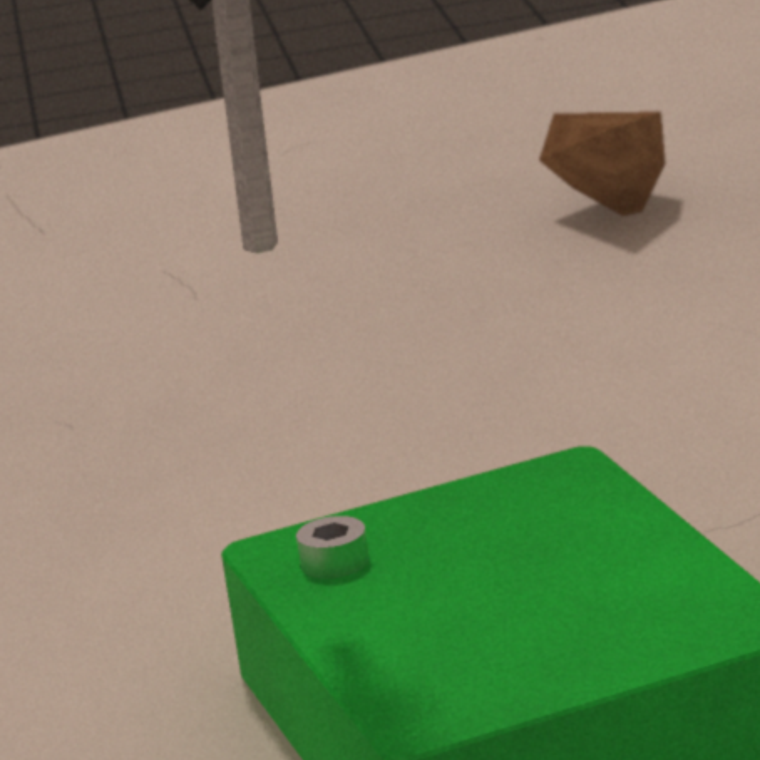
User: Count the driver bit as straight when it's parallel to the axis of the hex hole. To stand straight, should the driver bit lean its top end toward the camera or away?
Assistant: away
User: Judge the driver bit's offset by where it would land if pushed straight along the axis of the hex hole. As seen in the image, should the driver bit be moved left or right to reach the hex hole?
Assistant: Right
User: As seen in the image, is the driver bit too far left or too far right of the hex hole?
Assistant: Too far left
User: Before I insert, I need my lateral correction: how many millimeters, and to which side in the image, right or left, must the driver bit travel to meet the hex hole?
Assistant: 3 mm, right
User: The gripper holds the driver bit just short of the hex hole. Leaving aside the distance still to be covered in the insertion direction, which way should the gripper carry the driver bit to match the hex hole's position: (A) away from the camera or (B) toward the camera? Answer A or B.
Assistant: A
